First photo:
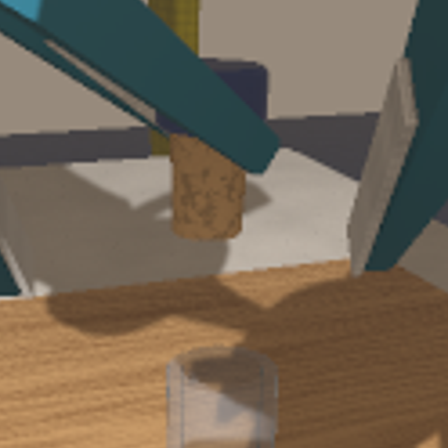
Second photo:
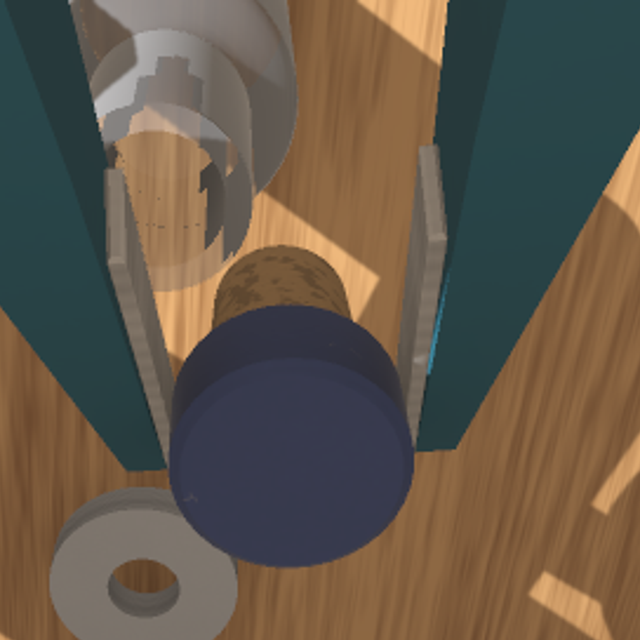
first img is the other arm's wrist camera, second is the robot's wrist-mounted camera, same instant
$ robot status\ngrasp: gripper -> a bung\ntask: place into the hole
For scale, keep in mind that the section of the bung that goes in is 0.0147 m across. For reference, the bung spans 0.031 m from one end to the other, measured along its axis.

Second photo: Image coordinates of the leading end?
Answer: (280, 308)

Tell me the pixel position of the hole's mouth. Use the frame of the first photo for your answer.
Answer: (222, 368)

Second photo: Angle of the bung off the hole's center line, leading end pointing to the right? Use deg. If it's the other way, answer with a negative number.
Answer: 0

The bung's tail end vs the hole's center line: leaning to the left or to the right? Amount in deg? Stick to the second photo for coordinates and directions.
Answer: 0 deg

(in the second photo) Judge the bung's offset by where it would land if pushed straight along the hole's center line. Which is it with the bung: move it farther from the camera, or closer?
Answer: Move it closer to the camera, 1.9 mm.

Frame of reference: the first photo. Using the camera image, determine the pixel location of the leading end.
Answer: (206, 231)

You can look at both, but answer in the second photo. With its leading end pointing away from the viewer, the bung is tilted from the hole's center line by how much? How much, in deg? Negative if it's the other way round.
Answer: -2

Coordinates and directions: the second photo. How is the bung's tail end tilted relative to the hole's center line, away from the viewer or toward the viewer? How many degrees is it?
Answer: Away, 2 deg

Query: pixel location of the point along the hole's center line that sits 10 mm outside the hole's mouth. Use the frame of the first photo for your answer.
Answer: (223, 319)

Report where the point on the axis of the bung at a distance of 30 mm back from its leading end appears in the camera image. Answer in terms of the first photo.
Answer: (212, 68)

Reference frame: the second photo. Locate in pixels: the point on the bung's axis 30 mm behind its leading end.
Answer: (291, 470)

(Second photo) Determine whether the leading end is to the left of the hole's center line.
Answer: No

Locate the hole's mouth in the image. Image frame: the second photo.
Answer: (157, 201)

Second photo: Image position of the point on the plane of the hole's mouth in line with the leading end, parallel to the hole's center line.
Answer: (275, 223)

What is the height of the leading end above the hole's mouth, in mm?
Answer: 23.2 mm

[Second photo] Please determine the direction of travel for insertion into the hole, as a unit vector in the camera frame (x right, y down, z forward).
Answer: [-0.02, -0.61, 0.79]

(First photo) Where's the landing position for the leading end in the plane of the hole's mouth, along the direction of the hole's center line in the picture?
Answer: (205, 341)

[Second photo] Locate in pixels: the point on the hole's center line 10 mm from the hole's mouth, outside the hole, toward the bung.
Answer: (152, 234)

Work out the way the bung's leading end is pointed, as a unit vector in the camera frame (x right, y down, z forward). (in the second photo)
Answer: [-0.03, -0.63, 0.77]
